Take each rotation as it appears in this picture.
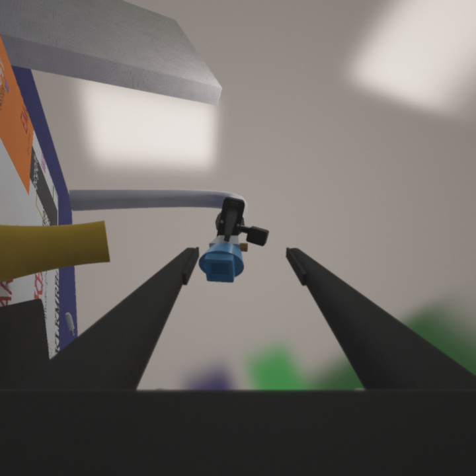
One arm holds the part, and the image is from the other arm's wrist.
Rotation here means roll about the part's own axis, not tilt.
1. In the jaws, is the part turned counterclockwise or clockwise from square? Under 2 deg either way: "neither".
counterclockwise
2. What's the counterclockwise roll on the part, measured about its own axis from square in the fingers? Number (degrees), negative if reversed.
13
